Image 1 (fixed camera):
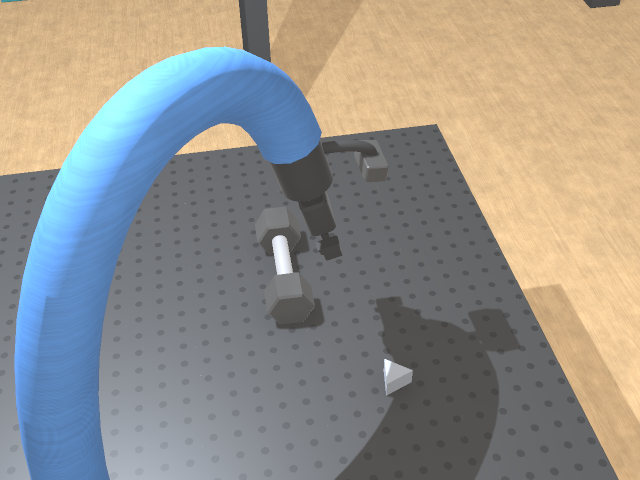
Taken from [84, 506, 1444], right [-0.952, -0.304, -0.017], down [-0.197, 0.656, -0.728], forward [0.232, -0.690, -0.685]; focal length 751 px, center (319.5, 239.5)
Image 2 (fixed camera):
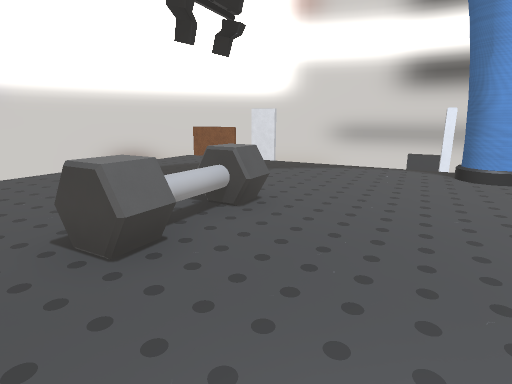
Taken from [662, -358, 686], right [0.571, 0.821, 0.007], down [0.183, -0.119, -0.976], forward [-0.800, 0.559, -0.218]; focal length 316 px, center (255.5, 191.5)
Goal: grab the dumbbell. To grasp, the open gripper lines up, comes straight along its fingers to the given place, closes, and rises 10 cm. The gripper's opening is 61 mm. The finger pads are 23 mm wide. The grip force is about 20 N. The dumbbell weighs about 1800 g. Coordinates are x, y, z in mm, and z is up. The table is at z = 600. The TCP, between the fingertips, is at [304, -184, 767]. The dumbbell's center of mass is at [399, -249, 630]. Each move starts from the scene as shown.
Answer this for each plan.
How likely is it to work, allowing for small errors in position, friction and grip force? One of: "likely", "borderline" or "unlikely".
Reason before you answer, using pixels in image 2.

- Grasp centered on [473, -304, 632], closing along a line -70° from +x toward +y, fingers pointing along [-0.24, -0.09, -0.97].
Open fingertips: [104, 224] and [189, 201]
Their height above the table: 32 mm
Way in: clear.
The fingers overlap it by 3 mm from their tips.
They only catch its edge, so the first finger pushes it aside.
Answer: unlikely

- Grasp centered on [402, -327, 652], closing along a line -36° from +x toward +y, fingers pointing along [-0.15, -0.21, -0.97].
Open fingertips: [64, 173] and [109, 161]
Their height above the table: 52 mm
Way in: a finger hits the dumbbell at [79, 162].
Answer: unlikely
